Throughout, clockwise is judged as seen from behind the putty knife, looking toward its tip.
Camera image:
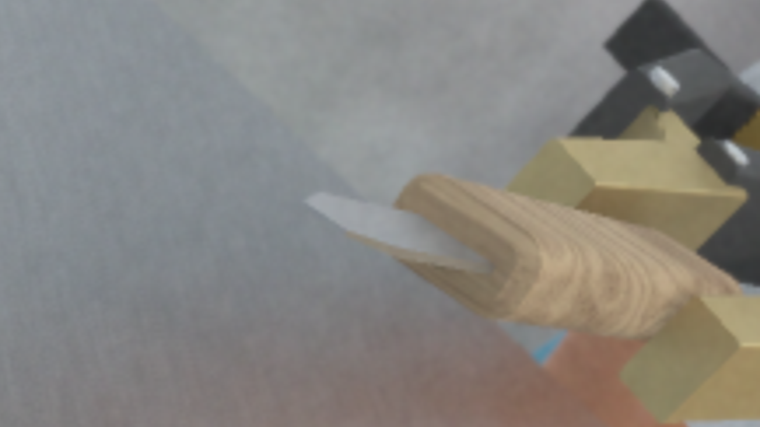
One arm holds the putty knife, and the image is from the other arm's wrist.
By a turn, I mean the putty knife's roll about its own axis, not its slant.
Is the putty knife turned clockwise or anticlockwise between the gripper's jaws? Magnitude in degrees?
clockwise, 15°

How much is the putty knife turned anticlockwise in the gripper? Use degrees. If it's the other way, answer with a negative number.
-15
